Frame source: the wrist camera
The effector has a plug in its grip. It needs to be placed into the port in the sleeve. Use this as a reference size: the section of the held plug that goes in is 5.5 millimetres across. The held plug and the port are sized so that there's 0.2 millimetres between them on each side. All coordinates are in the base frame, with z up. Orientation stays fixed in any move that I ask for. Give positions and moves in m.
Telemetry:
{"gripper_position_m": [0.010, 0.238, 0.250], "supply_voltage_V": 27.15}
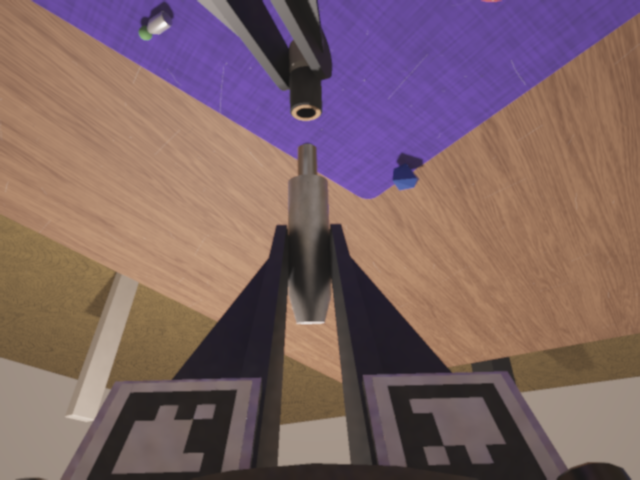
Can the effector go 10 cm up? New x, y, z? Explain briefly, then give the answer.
Now at [0.010, 0.238, 0.250]
Move by [0.000, 0.000, 0.100]
x: 0.010 + 0.000 = 0.010
y: 0.238 + 0.000 = 0.238
z: 0.250 + 0.100 = 0.350
Final answer: [0.010, 0.238, 0.350]
